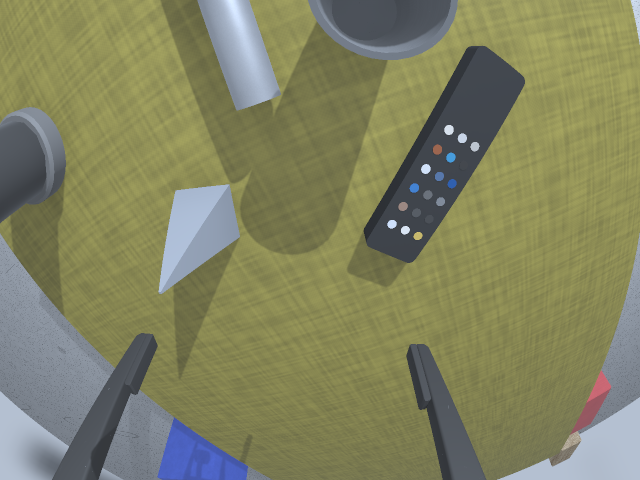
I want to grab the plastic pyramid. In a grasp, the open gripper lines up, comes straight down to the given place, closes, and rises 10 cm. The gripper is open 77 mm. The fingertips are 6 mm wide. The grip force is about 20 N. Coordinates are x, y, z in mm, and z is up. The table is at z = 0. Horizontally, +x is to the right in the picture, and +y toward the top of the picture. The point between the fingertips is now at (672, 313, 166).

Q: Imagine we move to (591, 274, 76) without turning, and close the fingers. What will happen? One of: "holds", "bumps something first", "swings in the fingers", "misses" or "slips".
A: holds

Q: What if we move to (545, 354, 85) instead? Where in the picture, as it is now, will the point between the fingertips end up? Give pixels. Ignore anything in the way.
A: (66, 160)

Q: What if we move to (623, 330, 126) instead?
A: (160, 233)

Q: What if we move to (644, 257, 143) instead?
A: (232, 388)

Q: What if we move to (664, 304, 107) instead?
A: (272, 261)

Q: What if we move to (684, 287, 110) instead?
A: (317, 294)

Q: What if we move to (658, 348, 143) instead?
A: (227, 206)

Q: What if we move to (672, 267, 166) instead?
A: (288, 422)
